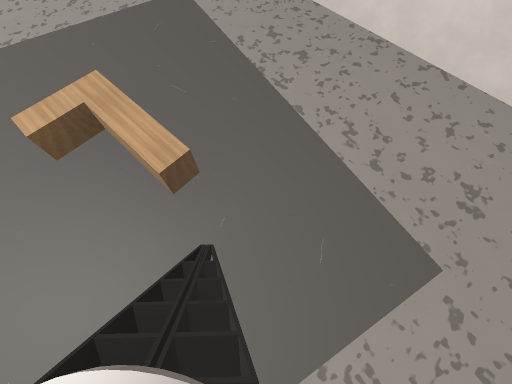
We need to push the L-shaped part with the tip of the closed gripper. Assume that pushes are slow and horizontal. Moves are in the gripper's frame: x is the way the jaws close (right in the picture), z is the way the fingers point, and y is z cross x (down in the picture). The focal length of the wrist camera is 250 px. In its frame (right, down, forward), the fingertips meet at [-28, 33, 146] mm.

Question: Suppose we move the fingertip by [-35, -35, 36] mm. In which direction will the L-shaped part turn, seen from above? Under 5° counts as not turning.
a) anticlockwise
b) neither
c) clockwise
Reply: b

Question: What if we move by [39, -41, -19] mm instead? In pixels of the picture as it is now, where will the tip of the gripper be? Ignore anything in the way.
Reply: [275, 190]
